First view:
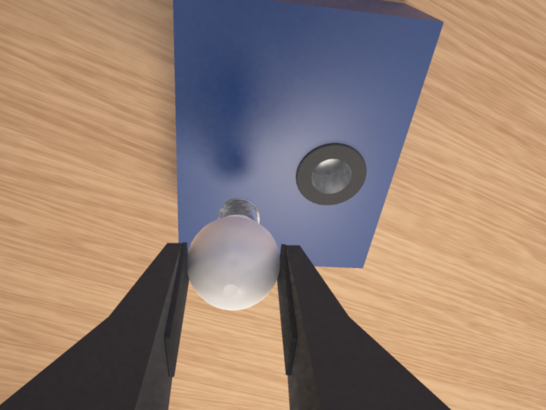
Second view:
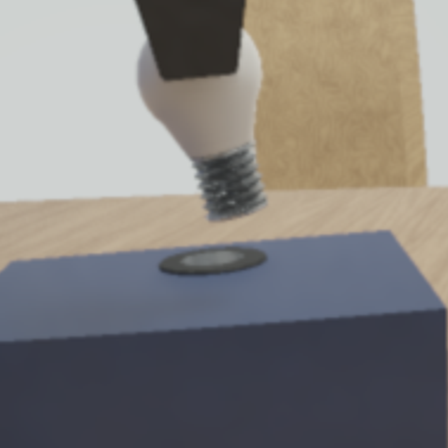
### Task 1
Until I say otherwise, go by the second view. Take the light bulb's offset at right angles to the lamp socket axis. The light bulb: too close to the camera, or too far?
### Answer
Too close

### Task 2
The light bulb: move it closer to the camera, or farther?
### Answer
Farther

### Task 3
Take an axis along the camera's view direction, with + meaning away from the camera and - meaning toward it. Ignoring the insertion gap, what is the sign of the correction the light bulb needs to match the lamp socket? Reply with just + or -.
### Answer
+

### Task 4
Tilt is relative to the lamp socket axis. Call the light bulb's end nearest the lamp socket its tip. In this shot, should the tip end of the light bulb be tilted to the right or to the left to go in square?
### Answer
It should be tilted to the left.

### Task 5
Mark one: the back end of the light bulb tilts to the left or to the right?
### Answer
left

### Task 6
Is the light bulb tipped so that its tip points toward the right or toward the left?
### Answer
Its tip points toward the right.

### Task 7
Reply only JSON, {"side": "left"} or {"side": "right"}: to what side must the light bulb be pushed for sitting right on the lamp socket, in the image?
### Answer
{"side": "left"}

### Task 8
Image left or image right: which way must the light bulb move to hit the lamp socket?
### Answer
Image left

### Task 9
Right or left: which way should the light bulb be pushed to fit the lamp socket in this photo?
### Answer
It should be pushed to the left.

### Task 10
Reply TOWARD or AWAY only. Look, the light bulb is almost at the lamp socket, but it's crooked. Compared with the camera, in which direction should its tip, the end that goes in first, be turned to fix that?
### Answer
TOWARD
